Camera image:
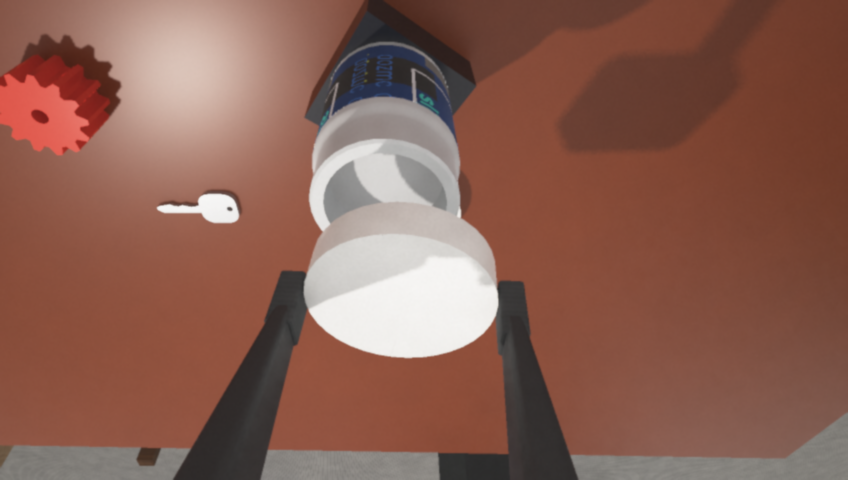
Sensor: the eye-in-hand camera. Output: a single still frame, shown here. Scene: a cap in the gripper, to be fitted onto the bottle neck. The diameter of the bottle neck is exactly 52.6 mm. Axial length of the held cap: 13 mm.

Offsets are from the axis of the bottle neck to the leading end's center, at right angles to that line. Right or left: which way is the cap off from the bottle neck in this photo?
It's off to the right.

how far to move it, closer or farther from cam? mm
closer, 5.1 mm

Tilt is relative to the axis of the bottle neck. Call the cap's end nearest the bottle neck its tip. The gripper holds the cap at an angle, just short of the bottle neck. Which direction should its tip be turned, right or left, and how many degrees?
Left, 5 degrees

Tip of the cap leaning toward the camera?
Yes
